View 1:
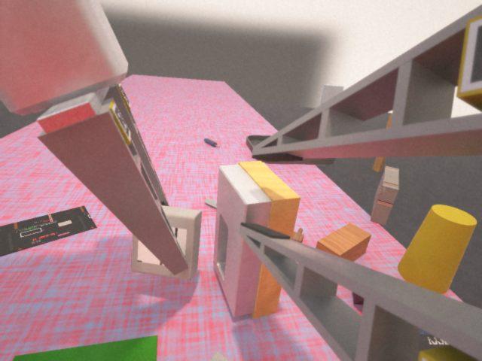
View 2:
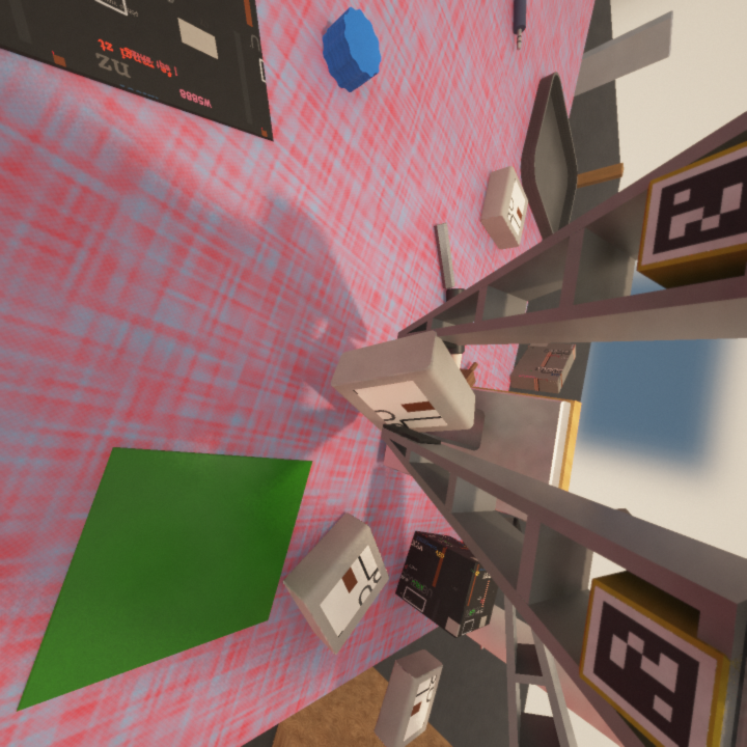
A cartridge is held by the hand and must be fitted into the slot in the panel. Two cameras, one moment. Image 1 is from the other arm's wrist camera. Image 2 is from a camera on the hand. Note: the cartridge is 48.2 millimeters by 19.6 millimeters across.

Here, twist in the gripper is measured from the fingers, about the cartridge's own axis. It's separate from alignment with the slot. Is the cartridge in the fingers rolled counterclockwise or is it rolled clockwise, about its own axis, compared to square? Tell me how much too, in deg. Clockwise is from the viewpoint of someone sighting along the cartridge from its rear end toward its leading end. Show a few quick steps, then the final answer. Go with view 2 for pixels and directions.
Across its leading end, its midline runs from (386, 418) to (473, 410)
Square in the fingers, that would run from (391, 406) to (470, 424)
So it's rolled about 18° counterclockwise
Answer: Counterclockwise, 18°
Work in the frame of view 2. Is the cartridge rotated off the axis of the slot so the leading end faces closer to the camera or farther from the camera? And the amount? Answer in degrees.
Farther, 3°
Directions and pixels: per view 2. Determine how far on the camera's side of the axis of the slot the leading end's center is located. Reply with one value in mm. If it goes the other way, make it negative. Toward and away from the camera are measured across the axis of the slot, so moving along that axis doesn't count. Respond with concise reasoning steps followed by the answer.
View 2: leading end at (426, 414), slot at (439, 420)
View 1: leading end at (196, 244), slot at (221, 247)
Let g be the gap along the axis, d the offset away from view 2's camera, and s the offset downward in view 2
s ≈ -2.9 mm
In view 2 it looks 6.1 mm out along the axis: 0.5 g + 0.86 d + 0.01 s = 6.1
In view 1 it looks 18.1 mm out along the axis: 0.97 g + 0.14 d - 0.22 s = 18.1
Solving: g = 18.5 mm, d = -3.6 mm
Answer: +3.6
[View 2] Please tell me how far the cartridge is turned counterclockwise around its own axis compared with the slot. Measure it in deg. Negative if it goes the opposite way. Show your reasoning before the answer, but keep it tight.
Across its leading end, its midline runs from (386, 418) to (473, 410)
Matched to the slot, that would run from (391, 406) to (470, 424)
So it's rolled about 17° counterclockwise
Answer: +17
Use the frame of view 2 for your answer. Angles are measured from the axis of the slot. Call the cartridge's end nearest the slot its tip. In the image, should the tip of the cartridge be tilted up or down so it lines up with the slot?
up
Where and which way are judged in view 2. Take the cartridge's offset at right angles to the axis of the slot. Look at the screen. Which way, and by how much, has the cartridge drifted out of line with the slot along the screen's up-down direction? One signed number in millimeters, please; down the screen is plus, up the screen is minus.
-2.9 mm
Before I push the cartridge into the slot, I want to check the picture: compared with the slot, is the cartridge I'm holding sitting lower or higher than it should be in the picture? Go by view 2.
higher
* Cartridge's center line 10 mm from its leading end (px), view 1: (183, 243)
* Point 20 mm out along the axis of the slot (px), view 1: (195, 251)
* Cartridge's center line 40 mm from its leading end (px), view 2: (385, 365)
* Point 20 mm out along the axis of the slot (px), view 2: (418, 420)
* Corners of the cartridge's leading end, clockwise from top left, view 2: (390, 403), (474, 393), (472, 428), (382, 433)
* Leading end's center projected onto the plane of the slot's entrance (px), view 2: (445, 415)
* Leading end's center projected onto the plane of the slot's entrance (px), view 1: (220, 241)
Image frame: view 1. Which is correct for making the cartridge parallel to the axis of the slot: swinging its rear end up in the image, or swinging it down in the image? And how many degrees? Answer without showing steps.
Down, 17°
